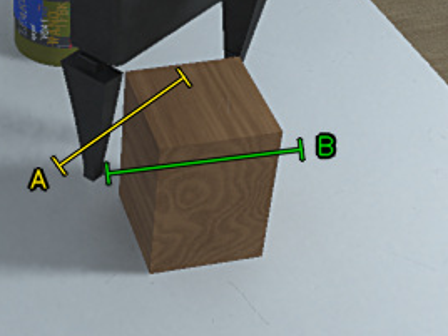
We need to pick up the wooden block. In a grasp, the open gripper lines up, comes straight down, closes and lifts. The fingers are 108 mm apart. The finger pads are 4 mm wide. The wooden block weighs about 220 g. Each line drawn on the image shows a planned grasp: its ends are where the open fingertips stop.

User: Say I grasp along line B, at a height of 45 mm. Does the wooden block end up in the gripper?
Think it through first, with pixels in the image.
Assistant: Open fingertips: (107, 173) and (301, 149)
Way in: clear.
The fingers overlap it by 42 mm from their tips.
Width at the pads: 63 mm
Once gripped, the pads press on it head-on.
Weight: about 220 g
Center of mass: (194, 165), 2 mm horizontally from the middle of where it's gripped
The pads can hold that.
Answer: Yes.
